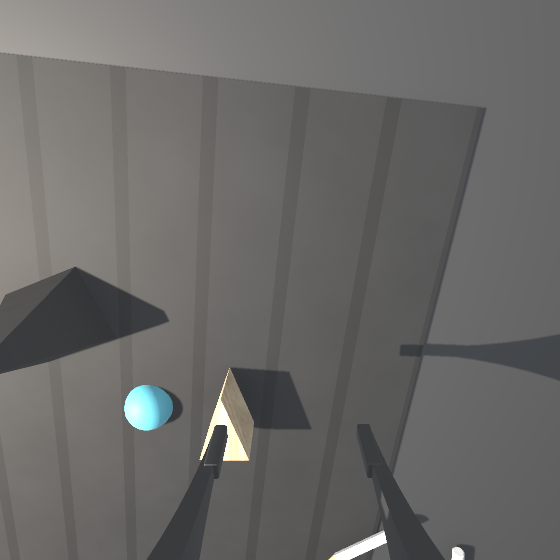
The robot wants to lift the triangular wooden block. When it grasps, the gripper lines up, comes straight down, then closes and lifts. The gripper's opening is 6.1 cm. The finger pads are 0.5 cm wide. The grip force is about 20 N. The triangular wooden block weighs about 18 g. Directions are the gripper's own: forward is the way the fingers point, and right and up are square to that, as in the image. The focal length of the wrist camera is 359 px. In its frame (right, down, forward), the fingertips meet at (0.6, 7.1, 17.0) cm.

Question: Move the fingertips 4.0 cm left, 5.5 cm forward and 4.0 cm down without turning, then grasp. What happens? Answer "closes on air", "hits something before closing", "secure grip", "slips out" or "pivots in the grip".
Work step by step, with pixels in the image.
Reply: Open fingertips: (183, 423) and (276, 422)
Their height above the table: 3.5 cm
Way in: clear.
The fingers overlap it by 0.3 cm from their tips.
Width at the pads: 1.5 cm
Once gripped, the pads press on it about 20° from head-on.
Weight: about 18 g
Center of mass: (227, 421), 1.1 cm horizontally from the middle of where it's gripped
The pads can hold that.
Answer: secure grip

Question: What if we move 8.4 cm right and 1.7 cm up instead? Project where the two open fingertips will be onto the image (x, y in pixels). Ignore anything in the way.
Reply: (408, 399) and (545, 398)

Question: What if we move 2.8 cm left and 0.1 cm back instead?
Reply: (169, 432) and (297, 431)

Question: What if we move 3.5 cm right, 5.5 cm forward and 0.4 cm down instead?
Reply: (297, 373) and (396, 371)

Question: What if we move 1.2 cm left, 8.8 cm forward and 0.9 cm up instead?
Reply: (229, 331) and (316, 330)

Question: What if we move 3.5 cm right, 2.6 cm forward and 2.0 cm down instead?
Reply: (298, 427) and (409, 426)

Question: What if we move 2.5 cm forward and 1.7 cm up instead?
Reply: (232, 371) and (349, 369)

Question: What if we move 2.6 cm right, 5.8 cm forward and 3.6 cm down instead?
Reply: (284, 414) and (377, 413)
